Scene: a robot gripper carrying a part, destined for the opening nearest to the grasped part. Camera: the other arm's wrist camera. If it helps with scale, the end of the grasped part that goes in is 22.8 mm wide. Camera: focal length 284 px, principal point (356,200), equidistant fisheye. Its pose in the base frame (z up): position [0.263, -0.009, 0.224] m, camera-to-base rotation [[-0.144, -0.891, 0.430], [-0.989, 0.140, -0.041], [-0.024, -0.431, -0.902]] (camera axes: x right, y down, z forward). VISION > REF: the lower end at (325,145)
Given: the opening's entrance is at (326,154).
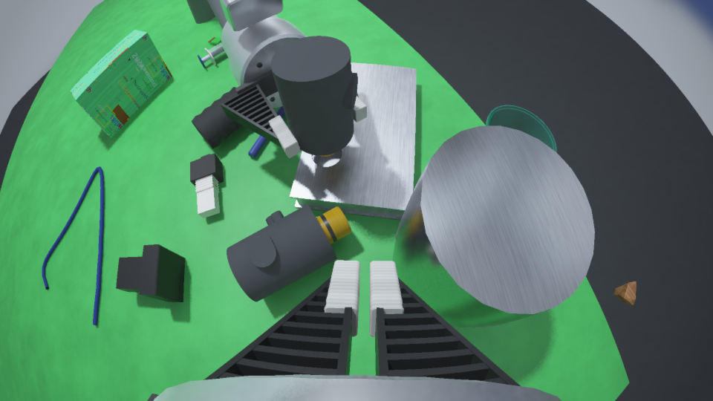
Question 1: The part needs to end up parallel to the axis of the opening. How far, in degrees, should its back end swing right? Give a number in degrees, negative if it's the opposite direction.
0

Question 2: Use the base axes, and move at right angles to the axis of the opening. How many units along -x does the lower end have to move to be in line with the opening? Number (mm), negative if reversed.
-3.8

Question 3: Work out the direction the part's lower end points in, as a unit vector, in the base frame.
[0.00, 0.00, -1.00]

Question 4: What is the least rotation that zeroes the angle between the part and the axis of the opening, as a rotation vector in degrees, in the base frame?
[0, 0, 0]

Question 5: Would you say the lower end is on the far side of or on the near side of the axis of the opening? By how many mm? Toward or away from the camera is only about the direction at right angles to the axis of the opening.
3.9 mm to the near side

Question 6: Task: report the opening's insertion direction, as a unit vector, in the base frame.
[0.00, 0.00, -1.00]

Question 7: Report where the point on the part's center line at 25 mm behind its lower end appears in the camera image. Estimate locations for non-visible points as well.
(322,125)

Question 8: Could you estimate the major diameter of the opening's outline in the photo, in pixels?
30

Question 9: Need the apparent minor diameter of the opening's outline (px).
24

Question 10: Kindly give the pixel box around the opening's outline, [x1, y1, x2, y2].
[312, 142, 341, 166]

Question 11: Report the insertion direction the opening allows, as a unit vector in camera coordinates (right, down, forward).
[0.02, 0.43, 0.90]

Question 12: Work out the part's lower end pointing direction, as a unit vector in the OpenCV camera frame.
[0.02, 0.43, 0.90]

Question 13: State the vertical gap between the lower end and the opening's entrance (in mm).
17.0

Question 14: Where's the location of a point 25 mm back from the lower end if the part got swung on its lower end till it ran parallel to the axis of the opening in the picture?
(322,125)

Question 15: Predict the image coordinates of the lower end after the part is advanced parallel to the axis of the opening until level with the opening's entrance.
(328,157)
